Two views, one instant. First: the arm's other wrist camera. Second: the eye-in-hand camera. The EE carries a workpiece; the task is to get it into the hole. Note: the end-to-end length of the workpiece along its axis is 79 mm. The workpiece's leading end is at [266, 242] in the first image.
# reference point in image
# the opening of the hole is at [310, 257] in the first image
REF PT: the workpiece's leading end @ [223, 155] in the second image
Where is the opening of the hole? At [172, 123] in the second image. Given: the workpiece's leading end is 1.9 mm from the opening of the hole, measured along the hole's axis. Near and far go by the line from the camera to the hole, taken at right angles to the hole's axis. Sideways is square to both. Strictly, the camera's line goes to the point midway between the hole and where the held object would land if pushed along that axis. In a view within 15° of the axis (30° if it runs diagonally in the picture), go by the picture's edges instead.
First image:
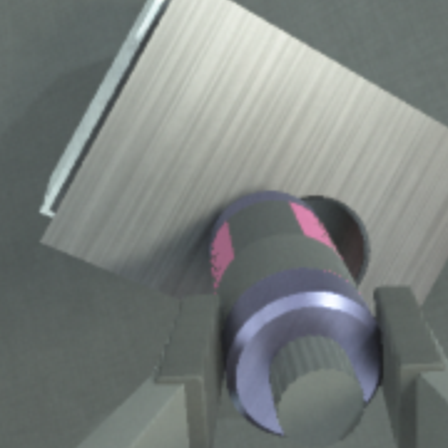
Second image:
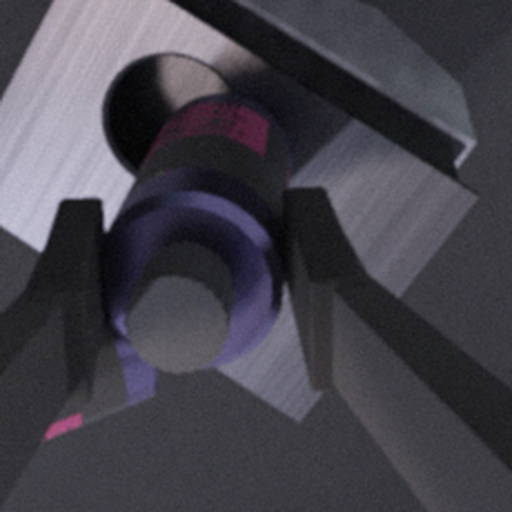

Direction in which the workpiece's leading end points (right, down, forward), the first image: [-0.18, -0.24, 0.95]

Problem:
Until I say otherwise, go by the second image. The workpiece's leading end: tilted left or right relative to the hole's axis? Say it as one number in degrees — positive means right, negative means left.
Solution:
-3

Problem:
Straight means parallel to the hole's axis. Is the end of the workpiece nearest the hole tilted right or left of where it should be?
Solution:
left
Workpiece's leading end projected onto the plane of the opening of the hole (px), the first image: [265, 240]
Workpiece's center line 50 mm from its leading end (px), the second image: [198, 243]
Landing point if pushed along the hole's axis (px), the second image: [225, 152]

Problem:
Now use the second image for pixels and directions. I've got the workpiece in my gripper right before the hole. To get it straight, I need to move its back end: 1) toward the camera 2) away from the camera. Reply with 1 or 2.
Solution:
2

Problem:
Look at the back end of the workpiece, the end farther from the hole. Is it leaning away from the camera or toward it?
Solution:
Toward it

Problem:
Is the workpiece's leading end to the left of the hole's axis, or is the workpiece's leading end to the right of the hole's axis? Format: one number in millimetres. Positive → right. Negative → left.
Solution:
16

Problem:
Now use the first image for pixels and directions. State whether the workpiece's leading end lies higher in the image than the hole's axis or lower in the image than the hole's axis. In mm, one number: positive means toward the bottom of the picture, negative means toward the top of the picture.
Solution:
-7

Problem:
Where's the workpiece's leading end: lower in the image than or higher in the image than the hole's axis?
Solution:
Higher

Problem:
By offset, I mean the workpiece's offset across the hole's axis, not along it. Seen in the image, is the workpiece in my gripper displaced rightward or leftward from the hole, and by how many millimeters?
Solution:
Leftward, 14 mm

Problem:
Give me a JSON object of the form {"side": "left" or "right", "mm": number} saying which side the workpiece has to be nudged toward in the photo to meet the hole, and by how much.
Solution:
{"side": "right", "mm": 14}
